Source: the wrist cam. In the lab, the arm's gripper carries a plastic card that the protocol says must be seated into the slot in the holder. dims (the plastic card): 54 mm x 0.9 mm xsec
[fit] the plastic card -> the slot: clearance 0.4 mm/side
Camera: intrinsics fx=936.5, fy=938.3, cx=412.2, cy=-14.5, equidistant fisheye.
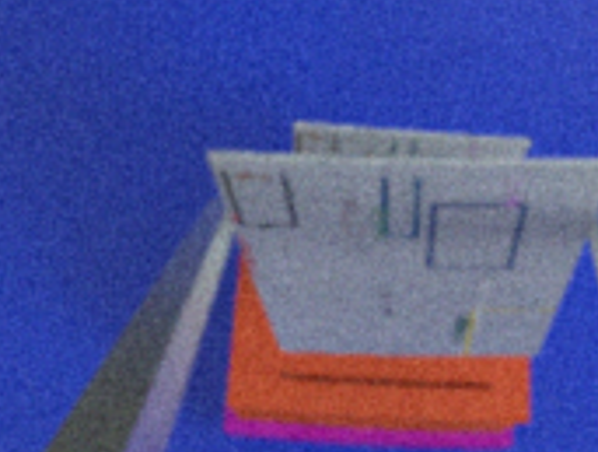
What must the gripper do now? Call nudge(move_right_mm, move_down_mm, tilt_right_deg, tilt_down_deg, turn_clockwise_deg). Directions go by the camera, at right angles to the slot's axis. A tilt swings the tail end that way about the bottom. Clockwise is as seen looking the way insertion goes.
nudge(-1.2, 0.1, 6, 8, 1)
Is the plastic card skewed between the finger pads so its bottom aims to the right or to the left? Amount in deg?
0.0°
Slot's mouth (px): (386, 382)
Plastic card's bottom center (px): (409, 353)
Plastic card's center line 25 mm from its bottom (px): (409, 315)
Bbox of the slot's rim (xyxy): [281, 371, 489, 389]
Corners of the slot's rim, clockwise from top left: (282, 371), (489, 382), (488, 389), (281, 378)
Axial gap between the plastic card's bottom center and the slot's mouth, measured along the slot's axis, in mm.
Hard to tell from nearly end-on: about 41 to 67 mm. A side view would help.
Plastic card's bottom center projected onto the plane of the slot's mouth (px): (391, 381)
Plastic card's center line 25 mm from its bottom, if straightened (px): (422, 332)
